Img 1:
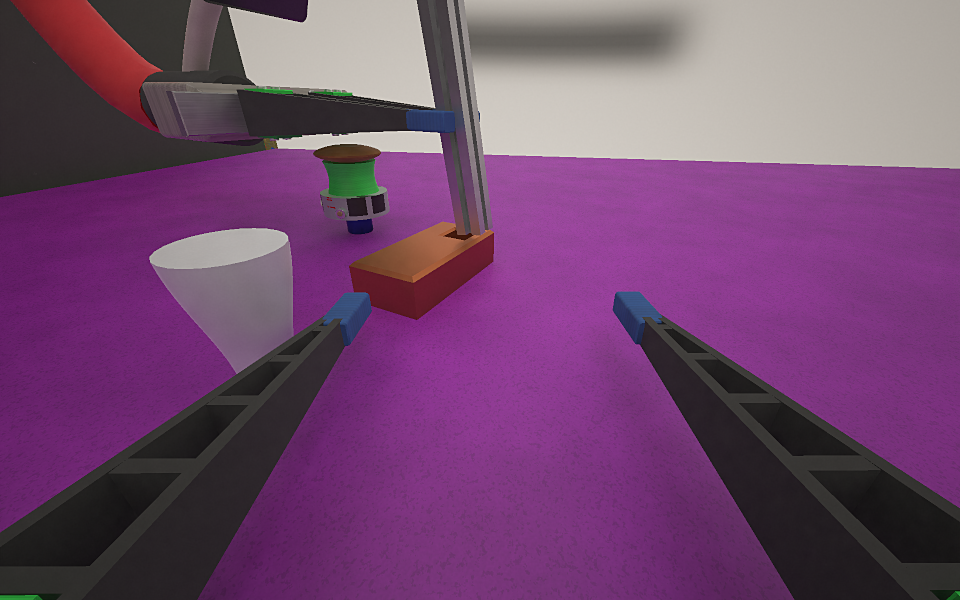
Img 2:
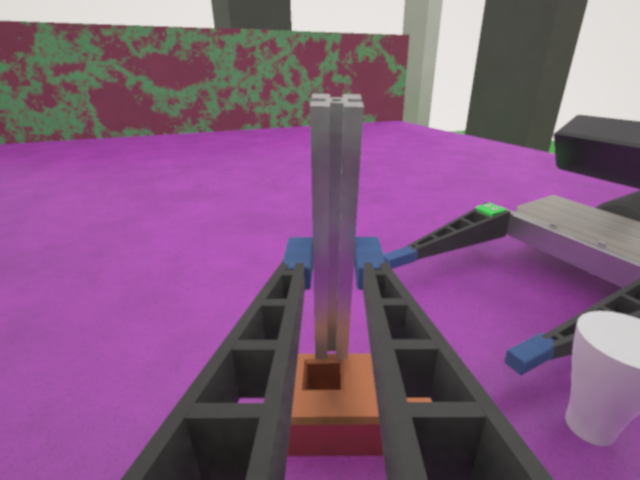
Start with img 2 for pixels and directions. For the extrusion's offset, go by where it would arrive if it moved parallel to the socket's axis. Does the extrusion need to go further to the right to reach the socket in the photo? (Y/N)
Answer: N

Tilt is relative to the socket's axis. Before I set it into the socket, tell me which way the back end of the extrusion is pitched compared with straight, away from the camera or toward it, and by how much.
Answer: Toward the camera by 9°

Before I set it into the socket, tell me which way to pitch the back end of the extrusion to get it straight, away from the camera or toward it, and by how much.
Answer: Away from the camera by 9°

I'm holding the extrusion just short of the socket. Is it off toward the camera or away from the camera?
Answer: It's off away from the camera.

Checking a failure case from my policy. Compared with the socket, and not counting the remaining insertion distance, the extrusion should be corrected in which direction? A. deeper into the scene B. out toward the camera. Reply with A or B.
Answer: B

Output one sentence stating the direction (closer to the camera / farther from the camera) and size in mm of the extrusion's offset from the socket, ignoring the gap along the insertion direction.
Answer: The extrusion is 13 mm farther from the camera.
